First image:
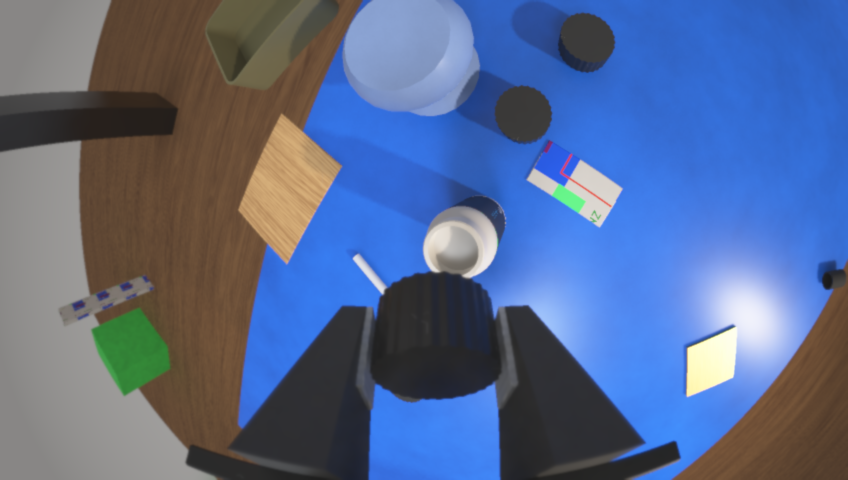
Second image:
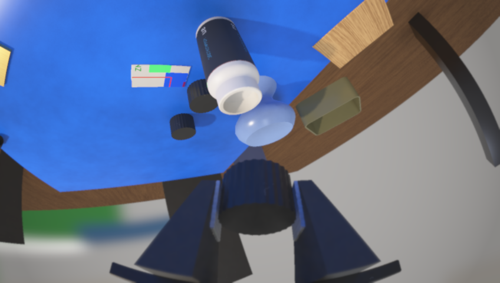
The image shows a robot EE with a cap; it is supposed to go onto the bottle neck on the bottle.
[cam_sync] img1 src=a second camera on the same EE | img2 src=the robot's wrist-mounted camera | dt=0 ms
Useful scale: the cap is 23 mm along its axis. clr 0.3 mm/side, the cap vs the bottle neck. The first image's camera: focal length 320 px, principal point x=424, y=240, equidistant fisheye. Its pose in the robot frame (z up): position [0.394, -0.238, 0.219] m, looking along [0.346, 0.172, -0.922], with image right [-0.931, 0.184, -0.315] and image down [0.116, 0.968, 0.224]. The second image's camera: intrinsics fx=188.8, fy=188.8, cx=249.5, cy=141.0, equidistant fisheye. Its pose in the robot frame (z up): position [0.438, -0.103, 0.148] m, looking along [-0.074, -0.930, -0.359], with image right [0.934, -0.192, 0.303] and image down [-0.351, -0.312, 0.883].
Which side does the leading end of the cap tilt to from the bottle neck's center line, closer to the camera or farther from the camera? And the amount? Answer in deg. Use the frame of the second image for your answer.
Farther, 30°
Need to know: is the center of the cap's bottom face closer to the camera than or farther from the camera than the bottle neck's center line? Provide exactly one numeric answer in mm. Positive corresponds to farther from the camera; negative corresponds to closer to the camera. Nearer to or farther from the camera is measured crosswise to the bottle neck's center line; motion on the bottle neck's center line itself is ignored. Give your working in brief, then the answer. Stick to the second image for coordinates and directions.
The second image: leading end at x=256, y=182, bottle neck at x=241, y=102
The first image: leading end at x=434, y=310, bottle neck at x=452, y=251
Let g be the gap along the axis, d the offset away from the second image's camera, and s the offset to the right in the second image
s ≈ -6.3 mm
In the second image it looks 40.7 mm out along the axis: 0.84 g + 0.55 d + 0.02 s = 40.7
In the first image it looks 17.0 mm out along the axis: 0.35 g - 0.66 d + 0.66 s = 17.0
Solving: g = 51.7 mm, d = -4.7 mm
Answer: -4.7
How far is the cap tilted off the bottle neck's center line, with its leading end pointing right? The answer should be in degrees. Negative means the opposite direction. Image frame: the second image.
+13
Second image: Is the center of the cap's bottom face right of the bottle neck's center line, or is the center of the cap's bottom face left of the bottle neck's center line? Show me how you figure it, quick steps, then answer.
Leading end at x=256, y=182, bottle neck at x=241, y=102
Gap along the axis ≈ 51.9 mm
Pushed straight on, it lands at x=230, y=101
Its miss has a component of 10.0 px left
Scale that way ≈ 1.58 px/mm
Offset = 10.0 / 1.58 = 6.3 mm
Answer: Left
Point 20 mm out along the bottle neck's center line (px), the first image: x=441, y=264
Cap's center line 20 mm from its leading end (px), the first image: x=435, y=368
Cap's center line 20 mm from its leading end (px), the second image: x=257, y=216
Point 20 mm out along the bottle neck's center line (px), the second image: x=250, y=129
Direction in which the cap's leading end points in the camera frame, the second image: [0.01, -0.65, 0.76]
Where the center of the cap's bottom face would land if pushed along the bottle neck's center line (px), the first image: x=467, y=261
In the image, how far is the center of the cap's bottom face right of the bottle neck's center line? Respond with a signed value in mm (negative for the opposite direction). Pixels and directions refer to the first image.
+6.8
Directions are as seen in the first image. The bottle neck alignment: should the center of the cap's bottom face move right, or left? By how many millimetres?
Left, 6.8 mm
